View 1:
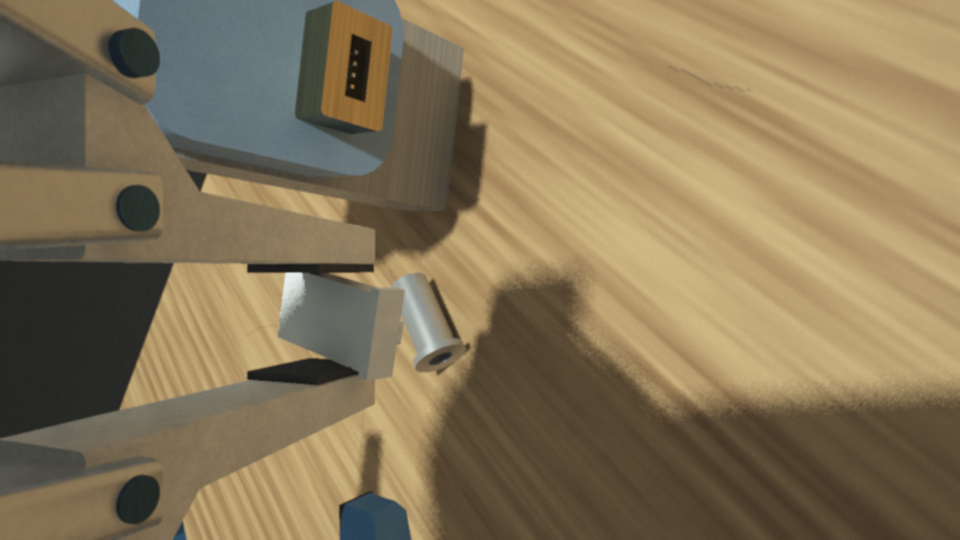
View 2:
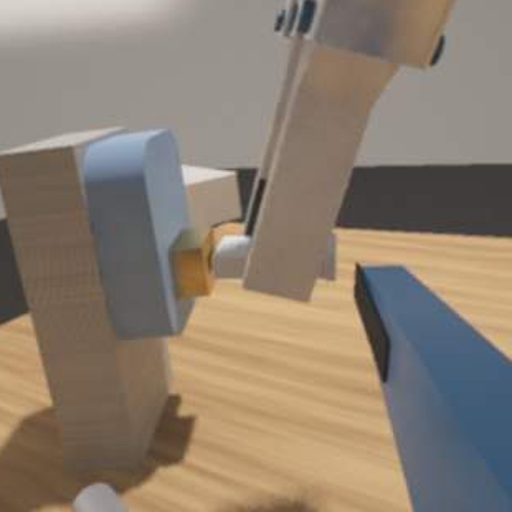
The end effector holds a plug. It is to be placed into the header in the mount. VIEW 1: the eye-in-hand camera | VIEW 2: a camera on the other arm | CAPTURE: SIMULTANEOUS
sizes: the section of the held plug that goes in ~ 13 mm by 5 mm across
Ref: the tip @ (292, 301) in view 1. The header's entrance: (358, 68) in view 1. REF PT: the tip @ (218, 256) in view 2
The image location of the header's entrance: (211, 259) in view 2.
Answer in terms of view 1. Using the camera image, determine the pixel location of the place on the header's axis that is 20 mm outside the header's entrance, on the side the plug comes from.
(420, 54)

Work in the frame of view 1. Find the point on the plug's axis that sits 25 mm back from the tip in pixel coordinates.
(383, 333)

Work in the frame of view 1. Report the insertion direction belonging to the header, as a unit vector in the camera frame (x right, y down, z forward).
[-0.73, -0.08, 0.68]

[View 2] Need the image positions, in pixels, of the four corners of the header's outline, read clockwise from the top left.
(212, 244), (215, 260), (209, 274), (206, 257)

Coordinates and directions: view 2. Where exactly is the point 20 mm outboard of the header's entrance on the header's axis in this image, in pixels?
(274, 252)

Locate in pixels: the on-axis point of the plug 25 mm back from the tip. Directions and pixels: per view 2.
(333, 256)

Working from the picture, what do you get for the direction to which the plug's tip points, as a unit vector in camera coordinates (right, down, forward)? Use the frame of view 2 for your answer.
[-0.98, 0.02, 0.17]

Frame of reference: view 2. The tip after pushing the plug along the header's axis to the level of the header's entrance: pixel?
(169, 261)

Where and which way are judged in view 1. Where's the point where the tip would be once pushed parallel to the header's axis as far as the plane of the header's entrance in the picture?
(263, 295)

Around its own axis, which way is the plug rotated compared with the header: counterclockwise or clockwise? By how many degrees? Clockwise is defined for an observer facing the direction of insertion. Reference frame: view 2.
Counterclockwise, 2°

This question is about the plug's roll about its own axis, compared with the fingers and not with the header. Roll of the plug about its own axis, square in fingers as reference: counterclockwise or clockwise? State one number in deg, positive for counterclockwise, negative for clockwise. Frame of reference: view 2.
-2

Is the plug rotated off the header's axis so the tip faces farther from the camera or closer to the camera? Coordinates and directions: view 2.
Farther

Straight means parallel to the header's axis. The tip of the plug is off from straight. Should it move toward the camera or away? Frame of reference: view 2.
toward

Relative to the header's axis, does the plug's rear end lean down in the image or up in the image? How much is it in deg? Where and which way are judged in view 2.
Down, 5°

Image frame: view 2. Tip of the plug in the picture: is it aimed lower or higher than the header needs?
higher

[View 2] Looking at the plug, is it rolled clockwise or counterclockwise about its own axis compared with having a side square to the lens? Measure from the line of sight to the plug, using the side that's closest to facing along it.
Counterclockwise

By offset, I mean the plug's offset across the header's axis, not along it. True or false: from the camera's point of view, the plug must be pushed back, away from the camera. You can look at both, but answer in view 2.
True

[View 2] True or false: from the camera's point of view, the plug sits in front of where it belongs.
True

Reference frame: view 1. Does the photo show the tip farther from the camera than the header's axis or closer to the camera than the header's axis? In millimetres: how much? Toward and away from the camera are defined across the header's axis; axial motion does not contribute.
Closer, 26.7 mm

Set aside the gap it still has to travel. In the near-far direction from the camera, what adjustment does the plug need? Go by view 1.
Move it farther from the camera.

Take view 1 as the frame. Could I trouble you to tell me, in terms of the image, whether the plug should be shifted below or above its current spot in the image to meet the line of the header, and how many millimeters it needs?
Above, 45.3 mm

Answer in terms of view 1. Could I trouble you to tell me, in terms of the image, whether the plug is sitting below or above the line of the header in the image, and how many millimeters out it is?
Below, 45.3 mm
